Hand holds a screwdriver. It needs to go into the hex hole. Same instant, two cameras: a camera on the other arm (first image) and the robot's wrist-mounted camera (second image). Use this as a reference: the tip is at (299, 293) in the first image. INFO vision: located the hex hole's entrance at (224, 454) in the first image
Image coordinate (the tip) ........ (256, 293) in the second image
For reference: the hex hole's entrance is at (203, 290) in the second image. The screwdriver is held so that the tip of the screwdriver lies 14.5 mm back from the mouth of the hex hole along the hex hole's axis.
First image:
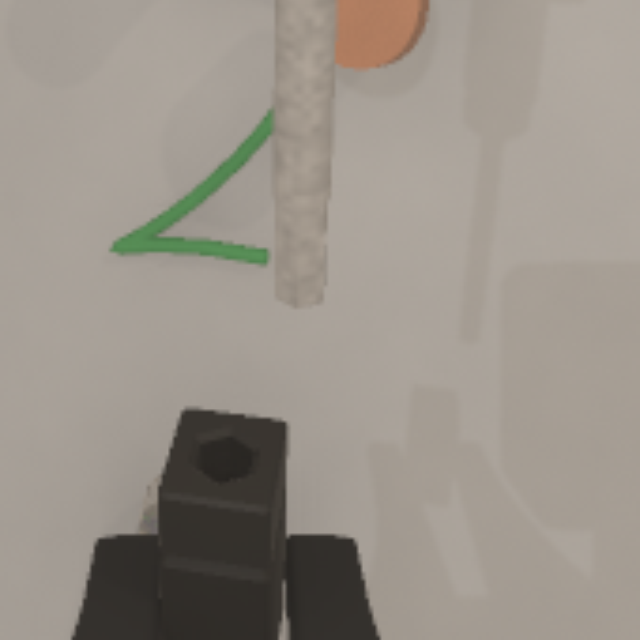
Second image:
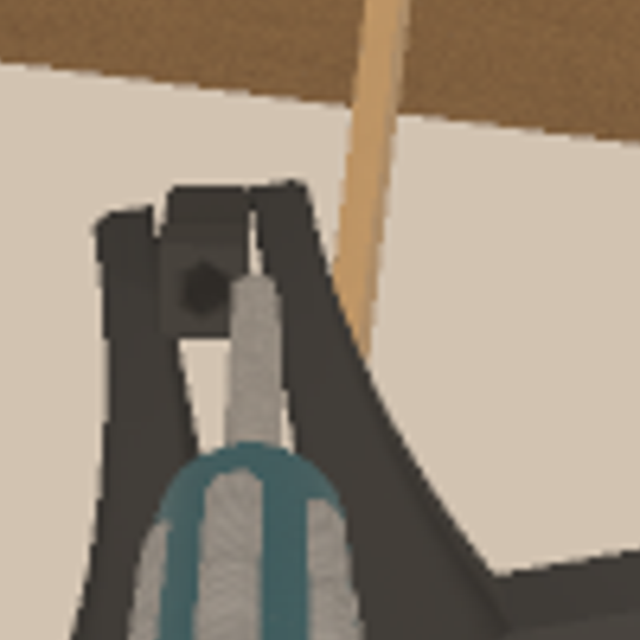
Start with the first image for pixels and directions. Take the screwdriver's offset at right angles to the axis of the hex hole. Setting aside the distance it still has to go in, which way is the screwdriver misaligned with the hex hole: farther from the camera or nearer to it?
Farther
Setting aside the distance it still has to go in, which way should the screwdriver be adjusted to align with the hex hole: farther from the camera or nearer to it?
Nearer
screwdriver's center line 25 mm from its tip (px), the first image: (305, 26)
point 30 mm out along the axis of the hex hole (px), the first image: (222, 155)
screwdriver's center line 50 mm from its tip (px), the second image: (251, 497)
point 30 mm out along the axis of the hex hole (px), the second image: (192, 390)
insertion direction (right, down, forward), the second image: [0.01, -0.07, 1.00]
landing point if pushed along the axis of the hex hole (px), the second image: (257, 251)
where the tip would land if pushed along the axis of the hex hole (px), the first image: (296, 427)
